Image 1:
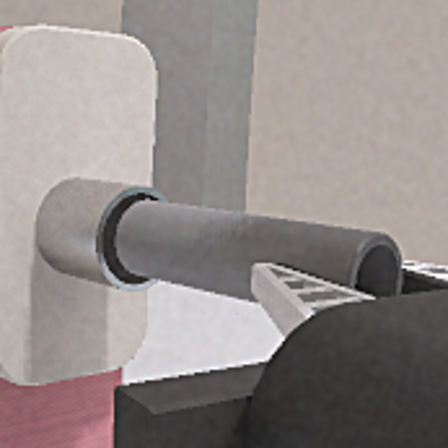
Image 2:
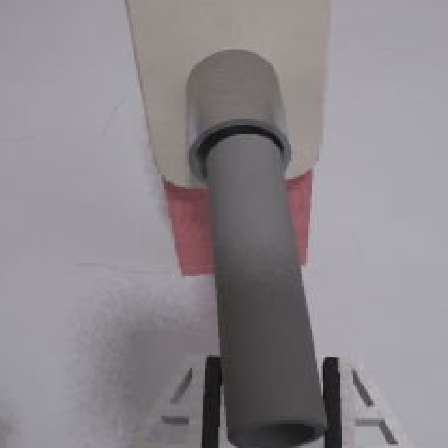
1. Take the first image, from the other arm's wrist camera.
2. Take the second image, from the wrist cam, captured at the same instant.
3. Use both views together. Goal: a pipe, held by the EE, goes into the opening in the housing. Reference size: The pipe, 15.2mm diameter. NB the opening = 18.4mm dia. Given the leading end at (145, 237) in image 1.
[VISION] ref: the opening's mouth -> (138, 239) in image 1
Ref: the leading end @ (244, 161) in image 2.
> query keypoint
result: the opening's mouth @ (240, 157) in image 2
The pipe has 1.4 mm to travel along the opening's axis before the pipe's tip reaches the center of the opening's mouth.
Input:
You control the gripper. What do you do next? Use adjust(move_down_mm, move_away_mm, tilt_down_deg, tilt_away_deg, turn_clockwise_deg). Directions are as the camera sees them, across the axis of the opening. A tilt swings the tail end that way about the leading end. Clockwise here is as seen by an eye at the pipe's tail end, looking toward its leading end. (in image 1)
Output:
adjust(0.5, -0.6, 0, 0, 0)
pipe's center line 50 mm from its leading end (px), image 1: (340, 274)
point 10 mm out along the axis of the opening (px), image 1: (170, 245)
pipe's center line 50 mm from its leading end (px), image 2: (272, 392)
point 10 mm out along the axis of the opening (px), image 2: (244, 195)
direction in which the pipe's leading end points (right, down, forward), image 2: [-0.11, -0.73, 0.68]
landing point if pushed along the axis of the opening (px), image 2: (243, 156)
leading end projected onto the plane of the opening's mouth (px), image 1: (141, 236)
